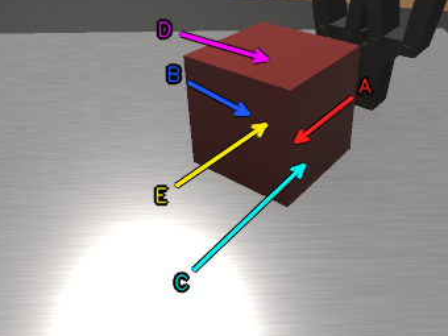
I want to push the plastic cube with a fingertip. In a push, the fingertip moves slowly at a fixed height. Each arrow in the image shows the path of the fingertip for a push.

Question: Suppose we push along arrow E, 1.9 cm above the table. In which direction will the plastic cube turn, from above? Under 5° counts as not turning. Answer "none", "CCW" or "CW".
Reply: none
